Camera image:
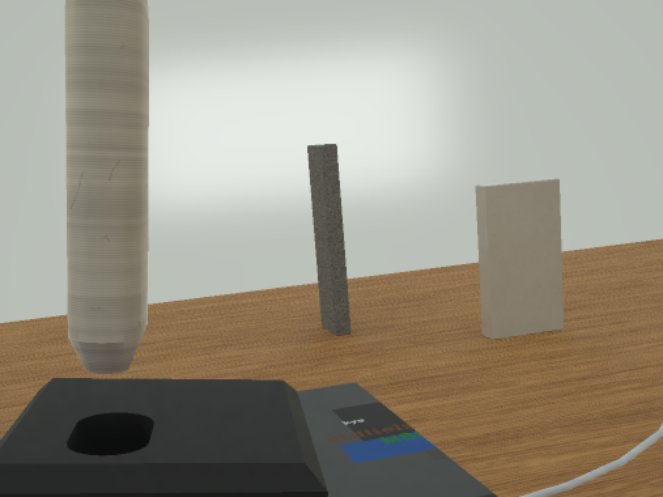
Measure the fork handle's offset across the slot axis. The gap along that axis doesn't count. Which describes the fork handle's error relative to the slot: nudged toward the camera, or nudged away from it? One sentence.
It's nudged toward the camera.
